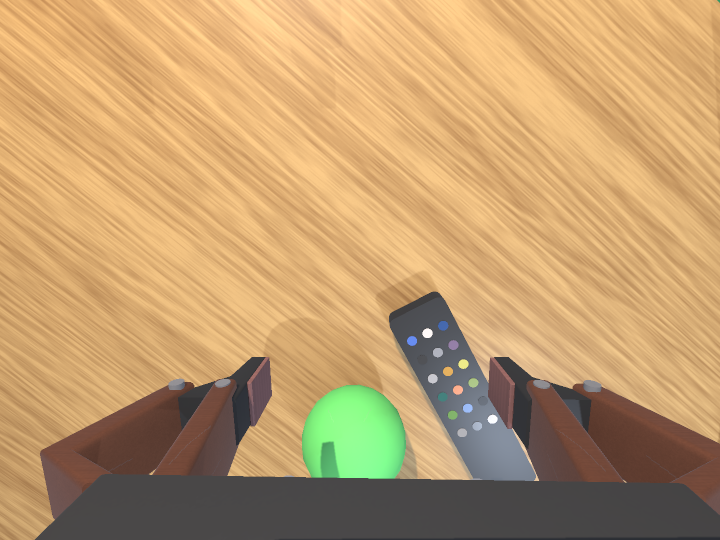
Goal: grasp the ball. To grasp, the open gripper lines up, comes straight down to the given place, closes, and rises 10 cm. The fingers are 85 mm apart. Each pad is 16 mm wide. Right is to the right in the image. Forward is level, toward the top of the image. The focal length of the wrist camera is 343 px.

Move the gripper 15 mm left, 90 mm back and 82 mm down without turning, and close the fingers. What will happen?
It's held firmly, and lifts cleanly.
